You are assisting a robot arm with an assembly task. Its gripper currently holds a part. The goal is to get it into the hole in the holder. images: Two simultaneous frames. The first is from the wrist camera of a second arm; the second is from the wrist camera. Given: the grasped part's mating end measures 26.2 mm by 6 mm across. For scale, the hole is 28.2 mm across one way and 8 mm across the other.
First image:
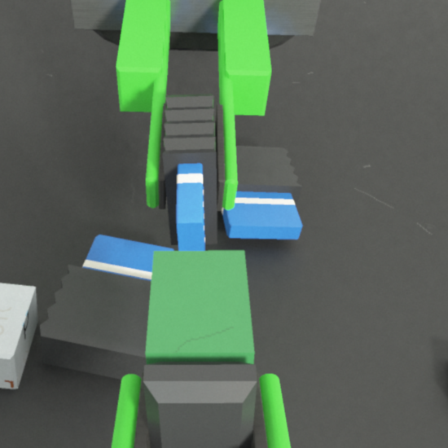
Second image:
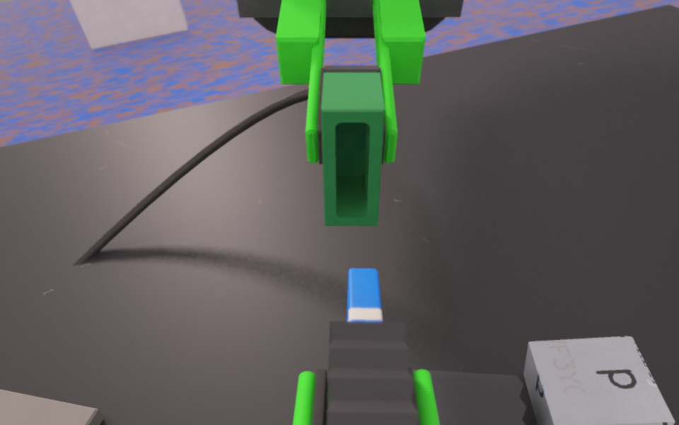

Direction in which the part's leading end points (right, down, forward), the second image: [0.01, -0.54, 0.84]
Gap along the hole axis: 31.1 mm
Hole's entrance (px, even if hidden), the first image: (199, 321)
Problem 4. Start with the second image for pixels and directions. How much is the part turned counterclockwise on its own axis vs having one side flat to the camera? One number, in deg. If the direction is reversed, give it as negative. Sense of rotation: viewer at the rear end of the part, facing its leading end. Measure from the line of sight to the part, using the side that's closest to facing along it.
-4.1
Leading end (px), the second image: (360, 313)
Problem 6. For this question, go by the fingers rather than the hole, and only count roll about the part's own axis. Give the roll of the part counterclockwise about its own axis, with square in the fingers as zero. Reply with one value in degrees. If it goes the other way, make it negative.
-3.8
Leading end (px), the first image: (191, 259)
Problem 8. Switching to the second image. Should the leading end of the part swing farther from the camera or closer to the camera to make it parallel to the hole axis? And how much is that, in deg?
6.6° closer
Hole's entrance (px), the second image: (351, 173)
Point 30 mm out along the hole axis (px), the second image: (353, 260)
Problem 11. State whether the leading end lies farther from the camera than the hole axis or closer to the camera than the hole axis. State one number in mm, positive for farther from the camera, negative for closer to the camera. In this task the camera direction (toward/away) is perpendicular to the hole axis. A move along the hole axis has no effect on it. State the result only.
14.9
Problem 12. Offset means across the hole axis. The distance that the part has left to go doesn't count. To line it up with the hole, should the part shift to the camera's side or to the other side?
the camera's side
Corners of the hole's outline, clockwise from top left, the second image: (335, 122), (370, 122), (366, 217), (336, 217)
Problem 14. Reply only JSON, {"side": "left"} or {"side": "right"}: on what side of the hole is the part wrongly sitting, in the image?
{"side": "right"}
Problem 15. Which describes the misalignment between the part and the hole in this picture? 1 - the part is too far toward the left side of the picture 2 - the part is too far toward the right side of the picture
2
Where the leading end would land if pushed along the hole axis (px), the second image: (357, 220)
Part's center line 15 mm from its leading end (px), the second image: (362, 369)
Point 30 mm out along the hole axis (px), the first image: (198, 213)
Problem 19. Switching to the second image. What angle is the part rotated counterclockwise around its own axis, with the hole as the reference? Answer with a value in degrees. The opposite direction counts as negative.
-1.4
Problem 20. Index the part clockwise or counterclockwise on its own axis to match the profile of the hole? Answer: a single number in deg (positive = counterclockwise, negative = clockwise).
1.4
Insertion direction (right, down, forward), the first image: [-0.01, 0.62, -0.78]
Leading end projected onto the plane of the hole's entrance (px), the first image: (191, 372)
